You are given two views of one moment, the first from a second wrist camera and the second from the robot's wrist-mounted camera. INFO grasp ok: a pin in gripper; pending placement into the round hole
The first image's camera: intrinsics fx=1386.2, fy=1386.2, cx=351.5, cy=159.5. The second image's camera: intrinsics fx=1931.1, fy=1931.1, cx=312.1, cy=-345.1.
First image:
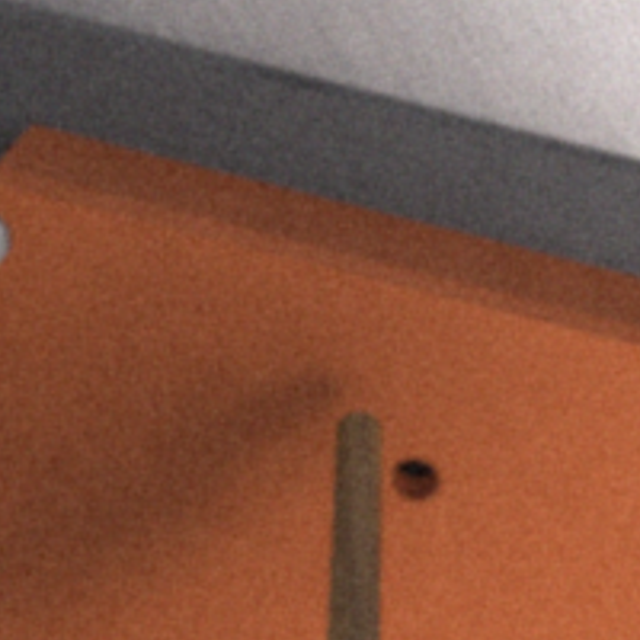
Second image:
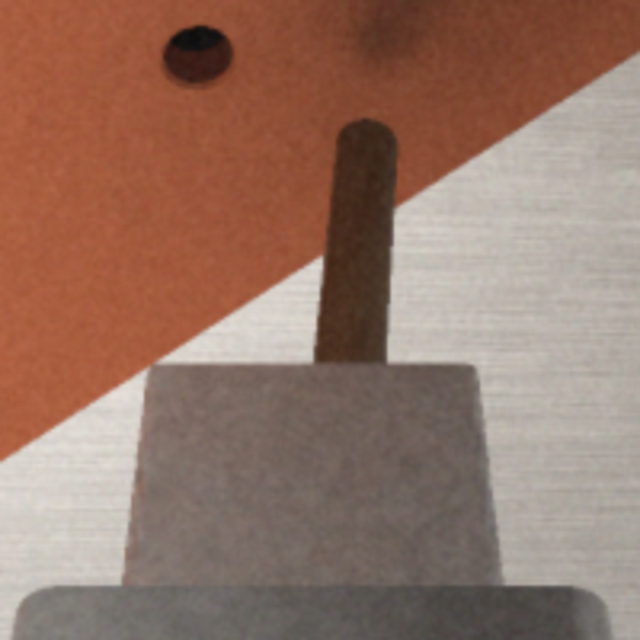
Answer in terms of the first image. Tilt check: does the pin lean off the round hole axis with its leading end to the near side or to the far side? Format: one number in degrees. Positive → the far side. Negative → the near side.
-11
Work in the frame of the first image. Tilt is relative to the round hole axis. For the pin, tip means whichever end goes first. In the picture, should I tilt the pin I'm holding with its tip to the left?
No
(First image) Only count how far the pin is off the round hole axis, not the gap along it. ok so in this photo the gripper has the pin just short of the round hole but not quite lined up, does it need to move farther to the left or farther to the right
farther to the right
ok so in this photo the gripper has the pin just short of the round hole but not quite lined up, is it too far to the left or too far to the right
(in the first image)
too far to the left
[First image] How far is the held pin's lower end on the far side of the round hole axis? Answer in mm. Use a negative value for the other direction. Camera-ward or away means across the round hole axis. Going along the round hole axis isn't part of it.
-10
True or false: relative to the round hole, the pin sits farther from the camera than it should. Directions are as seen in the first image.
False
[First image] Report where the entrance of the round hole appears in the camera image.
(414, 481)
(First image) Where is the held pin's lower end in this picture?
(359, 426)
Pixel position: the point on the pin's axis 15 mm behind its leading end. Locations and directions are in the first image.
(356, 553)
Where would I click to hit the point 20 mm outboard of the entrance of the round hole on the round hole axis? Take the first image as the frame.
(405, 616)
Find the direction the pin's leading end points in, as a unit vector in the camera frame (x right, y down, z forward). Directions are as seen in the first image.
[0.02, -0.53, 0.85]
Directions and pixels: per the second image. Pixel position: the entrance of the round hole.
(198, 57)
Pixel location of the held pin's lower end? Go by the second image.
(367, 143)
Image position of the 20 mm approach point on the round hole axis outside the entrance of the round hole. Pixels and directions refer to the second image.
(218, 258)
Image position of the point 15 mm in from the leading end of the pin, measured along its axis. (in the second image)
(355, 287)
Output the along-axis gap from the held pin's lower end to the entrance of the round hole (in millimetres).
7 mm
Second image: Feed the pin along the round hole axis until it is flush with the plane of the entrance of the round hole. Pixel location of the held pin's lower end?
(353, 80)
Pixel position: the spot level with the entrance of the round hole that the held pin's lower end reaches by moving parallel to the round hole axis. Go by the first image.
(364, 388)
